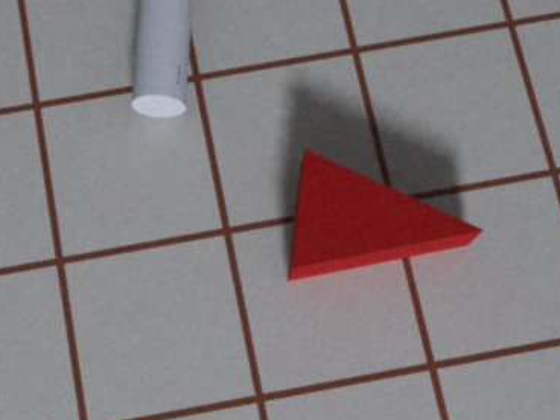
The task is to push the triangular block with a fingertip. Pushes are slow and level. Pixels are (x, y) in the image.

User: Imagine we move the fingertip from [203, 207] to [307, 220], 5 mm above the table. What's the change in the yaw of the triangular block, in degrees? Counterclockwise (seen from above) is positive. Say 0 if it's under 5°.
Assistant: 0
